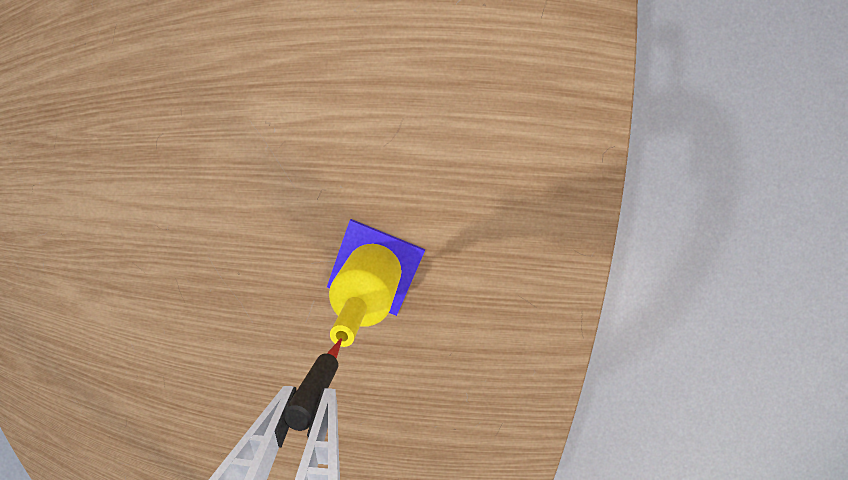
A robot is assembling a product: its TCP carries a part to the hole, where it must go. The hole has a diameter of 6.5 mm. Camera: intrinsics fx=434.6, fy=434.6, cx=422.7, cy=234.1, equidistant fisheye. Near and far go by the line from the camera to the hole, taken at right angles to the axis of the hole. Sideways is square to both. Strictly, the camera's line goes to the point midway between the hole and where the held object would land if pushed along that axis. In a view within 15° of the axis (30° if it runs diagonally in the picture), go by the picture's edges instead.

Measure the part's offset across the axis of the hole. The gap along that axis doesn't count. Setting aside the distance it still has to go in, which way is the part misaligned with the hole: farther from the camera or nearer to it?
Nearer

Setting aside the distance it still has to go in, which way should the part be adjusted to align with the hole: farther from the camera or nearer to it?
Farther

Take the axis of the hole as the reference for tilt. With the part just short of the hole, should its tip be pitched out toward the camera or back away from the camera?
Out toward the camera

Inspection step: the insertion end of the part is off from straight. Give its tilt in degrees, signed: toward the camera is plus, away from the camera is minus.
-14°

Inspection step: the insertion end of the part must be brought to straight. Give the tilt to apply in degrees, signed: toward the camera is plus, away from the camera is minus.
14°
